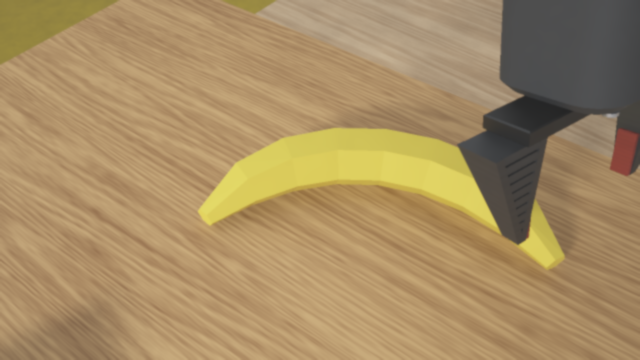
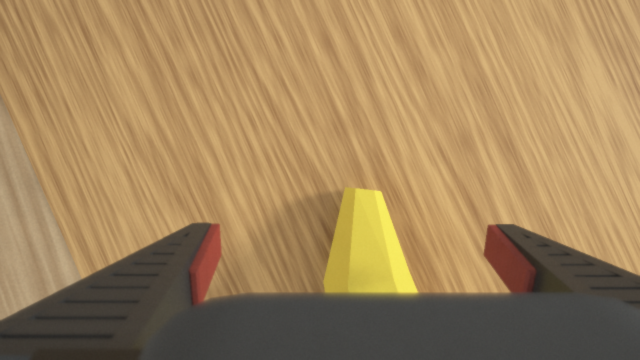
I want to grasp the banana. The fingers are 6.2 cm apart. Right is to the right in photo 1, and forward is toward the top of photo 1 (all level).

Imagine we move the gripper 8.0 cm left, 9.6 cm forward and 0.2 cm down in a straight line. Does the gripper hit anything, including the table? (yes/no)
no
